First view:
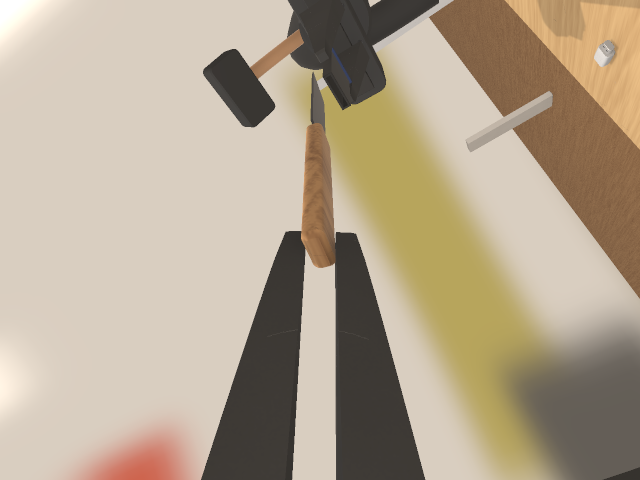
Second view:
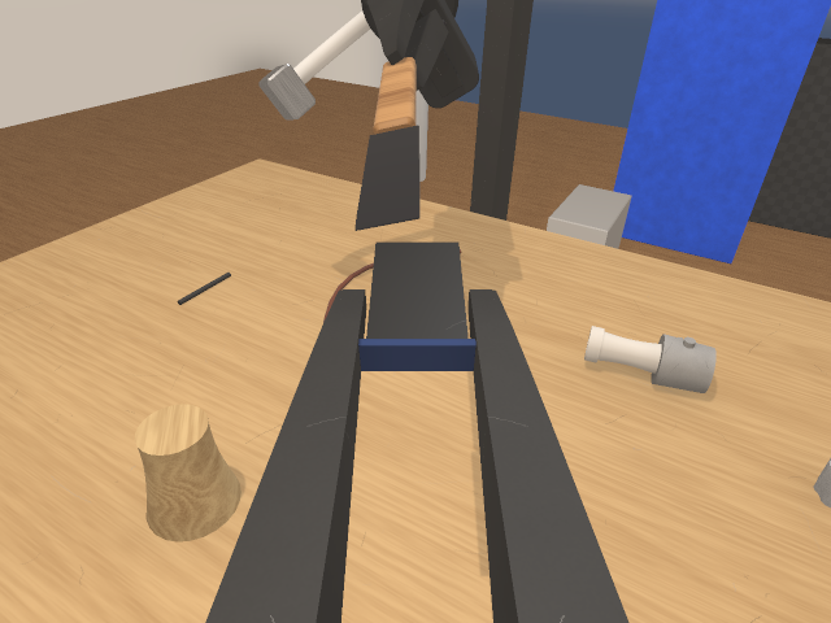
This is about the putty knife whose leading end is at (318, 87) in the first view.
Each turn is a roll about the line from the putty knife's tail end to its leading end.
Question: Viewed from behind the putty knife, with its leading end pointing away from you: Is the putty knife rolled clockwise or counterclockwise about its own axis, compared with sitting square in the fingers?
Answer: counterclockwise
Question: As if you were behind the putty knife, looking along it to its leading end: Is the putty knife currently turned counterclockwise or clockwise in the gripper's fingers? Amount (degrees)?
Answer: counterclockwise, 20.2°
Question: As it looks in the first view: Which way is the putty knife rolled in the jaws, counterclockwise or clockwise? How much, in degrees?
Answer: counterclockwise, 20.2°
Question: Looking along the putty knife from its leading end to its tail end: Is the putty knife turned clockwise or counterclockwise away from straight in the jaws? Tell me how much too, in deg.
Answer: clockwise, 20.2°
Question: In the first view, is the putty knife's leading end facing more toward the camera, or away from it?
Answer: away
